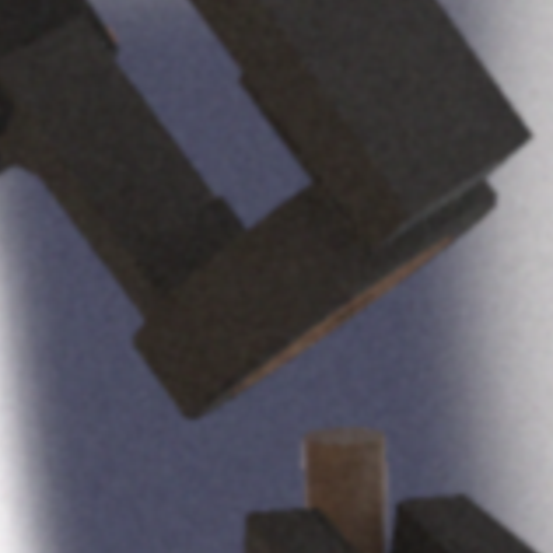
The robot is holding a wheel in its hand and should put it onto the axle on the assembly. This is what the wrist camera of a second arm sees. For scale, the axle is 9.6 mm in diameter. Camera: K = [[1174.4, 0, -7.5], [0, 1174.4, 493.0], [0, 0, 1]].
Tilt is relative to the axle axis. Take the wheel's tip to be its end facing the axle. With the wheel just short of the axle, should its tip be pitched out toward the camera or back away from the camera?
Back away from the camera

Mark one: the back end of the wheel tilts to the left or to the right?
left

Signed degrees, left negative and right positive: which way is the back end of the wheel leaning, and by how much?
-33.7°

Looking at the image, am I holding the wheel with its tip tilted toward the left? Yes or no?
No
